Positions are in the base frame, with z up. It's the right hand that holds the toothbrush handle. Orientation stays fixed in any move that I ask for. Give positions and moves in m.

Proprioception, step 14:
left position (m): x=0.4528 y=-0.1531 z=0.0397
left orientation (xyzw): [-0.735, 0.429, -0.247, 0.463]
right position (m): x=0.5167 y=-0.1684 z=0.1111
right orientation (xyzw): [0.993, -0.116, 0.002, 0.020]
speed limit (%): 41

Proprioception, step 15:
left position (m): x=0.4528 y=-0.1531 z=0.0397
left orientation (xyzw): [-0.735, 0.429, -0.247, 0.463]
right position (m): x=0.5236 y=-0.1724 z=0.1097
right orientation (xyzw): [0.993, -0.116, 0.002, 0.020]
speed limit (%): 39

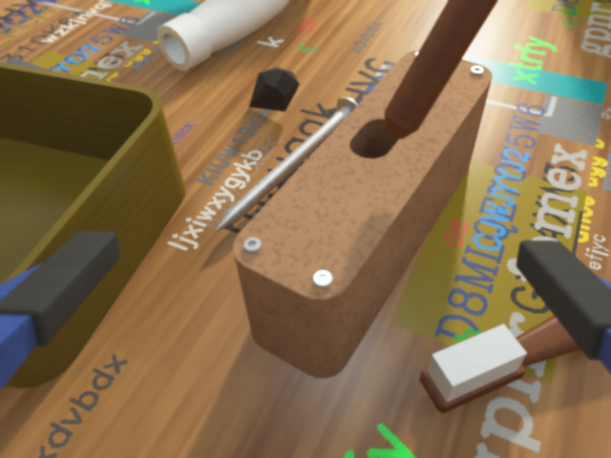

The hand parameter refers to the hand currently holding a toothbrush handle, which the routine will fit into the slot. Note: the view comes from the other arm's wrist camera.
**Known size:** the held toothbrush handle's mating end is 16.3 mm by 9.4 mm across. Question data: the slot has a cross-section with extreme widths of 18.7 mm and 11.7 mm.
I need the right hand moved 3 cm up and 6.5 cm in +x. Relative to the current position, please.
x=0.0650 y=0.0000 z=0.0300
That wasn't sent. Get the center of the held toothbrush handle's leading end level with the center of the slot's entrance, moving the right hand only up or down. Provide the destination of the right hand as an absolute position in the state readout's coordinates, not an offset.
x=0.5236 y=-0.1724 z=0.0979
